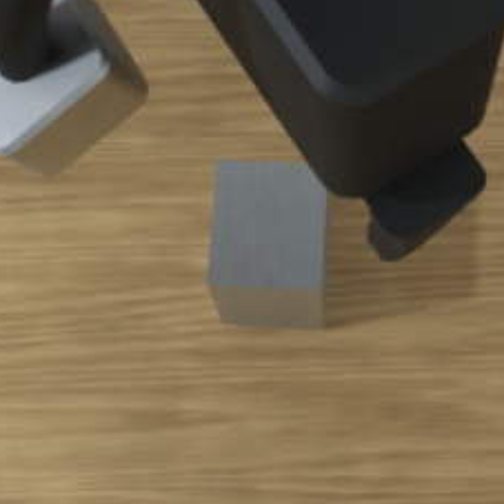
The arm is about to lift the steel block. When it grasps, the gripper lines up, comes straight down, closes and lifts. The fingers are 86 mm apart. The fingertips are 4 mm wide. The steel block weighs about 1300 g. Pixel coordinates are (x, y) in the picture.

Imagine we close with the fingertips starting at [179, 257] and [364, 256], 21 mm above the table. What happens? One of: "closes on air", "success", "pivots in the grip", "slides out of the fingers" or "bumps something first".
success
